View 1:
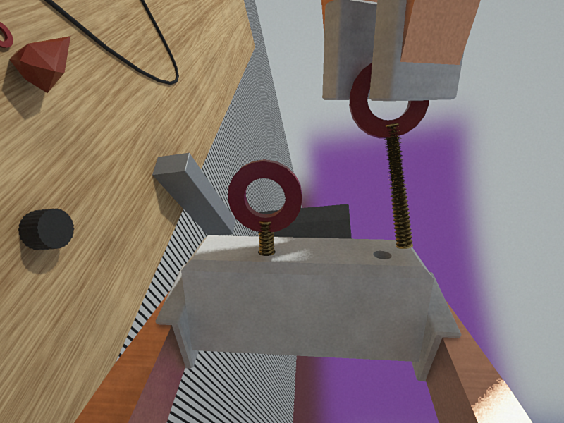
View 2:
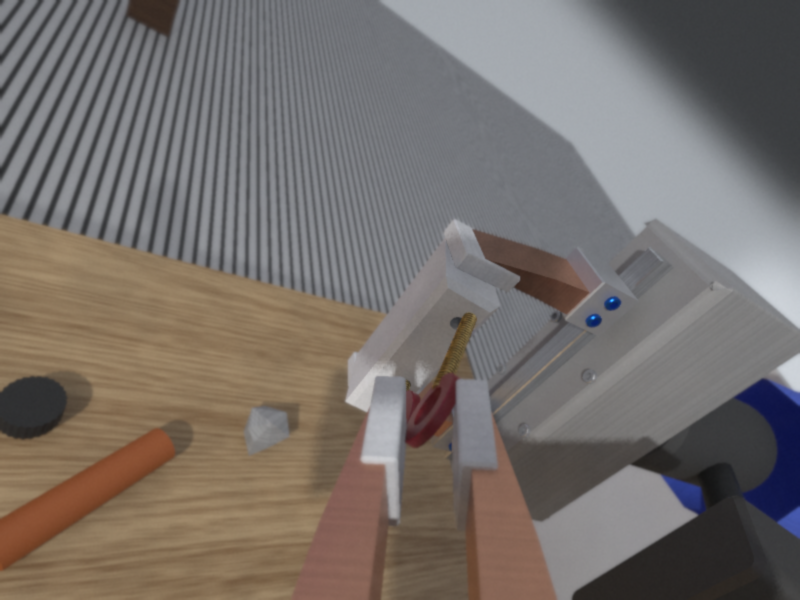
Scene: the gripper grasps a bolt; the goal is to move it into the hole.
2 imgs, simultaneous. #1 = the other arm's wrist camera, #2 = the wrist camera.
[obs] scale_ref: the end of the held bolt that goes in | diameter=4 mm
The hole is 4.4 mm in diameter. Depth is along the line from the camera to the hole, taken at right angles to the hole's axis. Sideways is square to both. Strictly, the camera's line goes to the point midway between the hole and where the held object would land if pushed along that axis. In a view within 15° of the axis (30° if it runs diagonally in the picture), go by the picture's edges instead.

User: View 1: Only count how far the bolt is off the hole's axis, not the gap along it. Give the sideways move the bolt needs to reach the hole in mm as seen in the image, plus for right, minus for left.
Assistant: -5 mm
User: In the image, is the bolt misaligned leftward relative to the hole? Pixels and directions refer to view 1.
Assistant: No
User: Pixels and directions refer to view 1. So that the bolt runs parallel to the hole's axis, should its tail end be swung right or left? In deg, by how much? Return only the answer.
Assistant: Right, 13 degrees
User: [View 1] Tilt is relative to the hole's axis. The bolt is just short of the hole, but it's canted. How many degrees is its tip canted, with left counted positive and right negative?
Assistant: -13°
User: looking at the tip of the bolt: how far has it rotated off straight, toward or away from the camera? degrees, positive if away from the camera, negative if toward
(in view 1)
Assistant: -10°
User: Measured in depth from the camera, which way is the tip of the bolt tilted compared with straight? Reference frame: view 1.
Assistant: Toward the camera
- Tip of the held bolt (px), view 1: [404, 246]
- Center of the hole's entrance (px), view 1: [382, 254]
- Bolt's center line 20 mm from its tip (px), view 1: [395, 163]
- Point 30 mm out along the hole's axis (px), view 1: [396, 129]
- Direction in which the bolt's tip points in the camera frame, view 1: [0.15, 0.98, 0.11]
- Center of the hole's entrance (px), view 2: [457, 323]
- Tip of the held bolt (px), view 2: [469, 317]
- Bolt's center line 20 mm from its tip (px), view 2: [450, 364]
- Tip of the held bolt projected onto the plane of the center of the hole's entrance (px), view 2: [469, 312]
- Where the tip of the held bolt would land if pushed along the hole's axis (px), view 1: [403, 256]
